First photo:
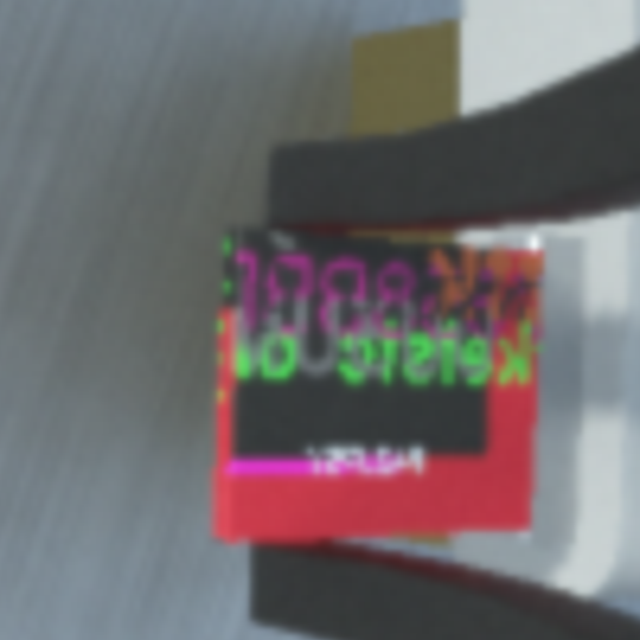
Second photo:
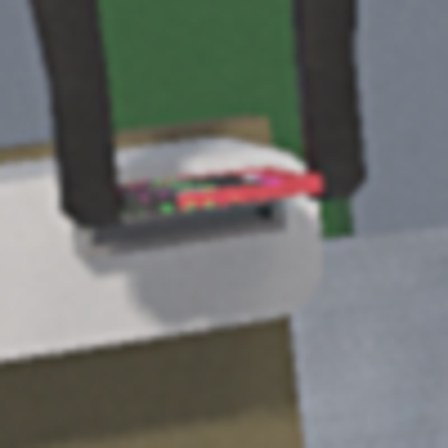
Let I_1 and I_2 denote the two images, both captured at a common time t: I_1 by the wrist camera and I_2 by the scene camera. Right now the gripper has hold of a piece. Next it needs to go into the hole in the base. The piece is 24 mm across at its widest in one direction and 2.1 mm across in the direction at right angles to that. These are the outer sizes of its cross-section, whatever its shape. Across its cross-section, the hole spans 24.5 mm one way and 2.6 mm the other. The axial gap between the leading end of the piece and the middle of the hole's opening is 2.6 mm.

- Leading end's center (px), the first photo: (530, 389)
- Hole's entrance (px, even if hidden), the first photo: (507, 389)
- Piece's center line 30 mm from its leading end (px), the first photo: (247, 384)
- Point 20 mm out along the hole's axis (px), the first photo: (329, 385)
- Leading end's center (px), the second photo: (181, 184)
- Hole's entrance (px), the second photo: (183, 225)
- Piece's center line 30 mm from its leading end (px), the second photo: (222, 195)
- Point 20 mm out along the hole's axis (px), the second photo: (210, 236)
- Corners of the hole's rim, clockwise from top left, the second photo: (90, 228), (272, 203), (274, 221), (93, 247)
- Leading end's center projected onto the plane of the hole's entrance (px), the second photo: (178, 182)
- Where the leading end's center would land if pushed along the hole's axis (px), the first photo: (552, 390)
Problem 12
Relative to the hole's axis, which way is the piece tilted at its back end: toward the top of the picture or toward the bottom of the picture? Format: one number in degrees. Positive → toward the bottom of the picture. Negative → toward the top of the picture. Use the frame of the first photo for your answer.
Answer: 0
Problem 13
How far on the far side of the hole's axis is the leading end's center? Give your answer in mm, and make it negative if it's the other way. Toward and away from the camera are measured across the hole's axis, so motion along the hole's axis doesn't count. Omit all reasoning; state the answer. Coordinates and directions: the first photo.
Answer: -6
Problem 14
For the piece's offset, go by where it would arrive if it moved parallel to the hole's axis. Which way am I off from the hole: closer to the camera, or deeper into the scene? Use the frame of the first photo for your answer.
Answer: Closer to the camera.
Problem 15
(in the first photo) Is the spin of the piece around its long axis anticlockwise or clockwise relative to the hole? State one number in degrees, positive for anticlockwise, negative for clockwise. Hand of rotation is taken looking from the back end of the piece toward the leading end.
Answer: -1
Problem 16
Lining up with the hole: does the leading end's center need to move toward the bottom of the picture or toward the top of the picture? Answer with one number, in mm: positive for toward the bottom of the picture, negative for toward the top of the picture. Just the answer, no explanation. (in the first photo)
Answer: 0
